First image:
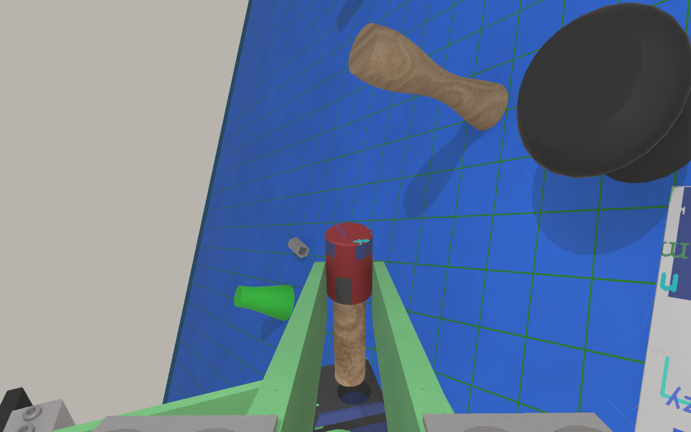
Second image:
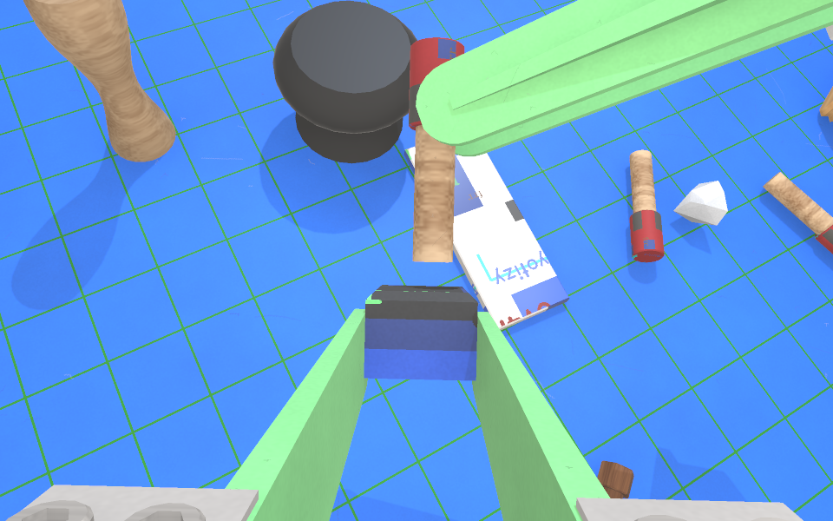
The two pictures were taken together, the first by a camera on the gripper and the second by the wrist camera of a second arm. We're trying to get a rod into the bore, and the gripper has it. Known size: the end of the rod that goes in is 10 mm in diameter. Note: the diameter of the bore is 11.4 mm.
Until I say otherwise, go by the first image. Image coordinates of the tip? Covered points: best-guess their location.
(349, 375)
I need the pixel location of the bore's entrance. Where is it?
(354, 391)
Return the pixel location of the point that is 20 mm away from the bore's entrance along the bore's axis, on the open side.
(354, 344)
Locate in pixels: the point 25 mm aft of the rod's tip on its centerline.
(349, 314)
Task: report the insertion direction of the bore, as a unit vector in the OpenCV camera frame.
[0.01, 0.90, 0.44]
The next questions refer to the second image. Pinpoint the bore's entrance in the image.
(435, 287)
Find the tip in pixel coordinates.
(432, 261)
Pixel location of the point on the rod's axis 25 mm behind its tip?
(434, 161)
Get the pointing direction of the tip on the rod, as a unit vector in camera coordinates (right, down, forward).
[-0.02, 1.00, 0.02]
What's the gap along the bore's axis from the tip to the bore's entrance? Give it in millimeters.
6.6 mm
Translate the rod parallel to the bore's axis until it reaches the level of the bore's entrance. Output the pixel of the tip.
(432, 288)
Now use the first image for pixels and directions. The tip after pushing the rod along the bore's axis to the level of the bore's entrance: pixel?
(350, 390)
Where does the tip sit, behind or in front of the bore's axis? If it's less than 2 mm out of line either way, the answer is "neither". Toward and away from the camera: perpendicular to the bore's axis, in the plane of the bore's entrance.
neither
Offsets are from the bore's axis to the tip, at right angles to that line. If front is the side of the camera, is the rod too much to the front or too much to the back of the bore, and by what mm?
Too much to the back, 0.6 mm.
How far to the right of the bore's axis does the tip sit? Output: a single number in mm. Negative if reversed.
-1.4
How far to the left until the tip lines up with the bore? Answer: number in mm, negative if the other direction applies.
-1.4
